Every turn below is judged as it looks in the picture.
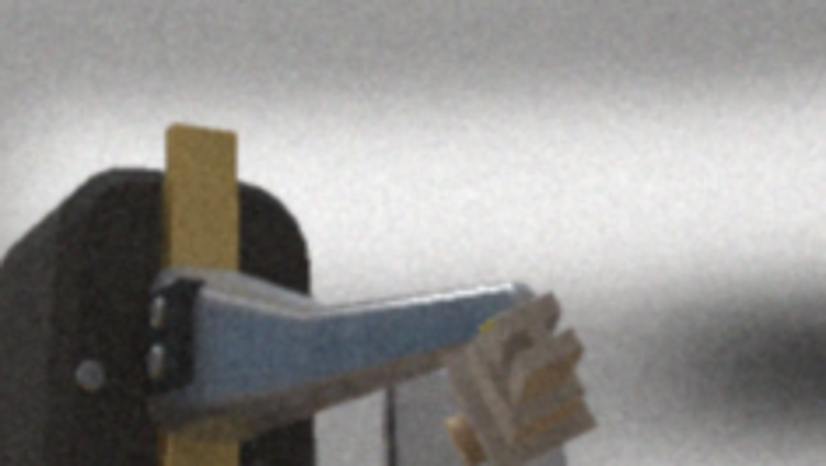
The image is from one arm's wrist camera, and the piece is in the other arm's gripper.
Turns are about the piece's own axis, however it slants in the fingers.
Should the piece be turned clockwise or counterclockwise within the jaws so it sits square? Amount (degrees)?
Clockwise, 25 deg
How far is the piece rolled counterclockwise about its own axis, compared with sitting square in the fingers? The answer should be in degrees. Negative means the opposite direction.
25
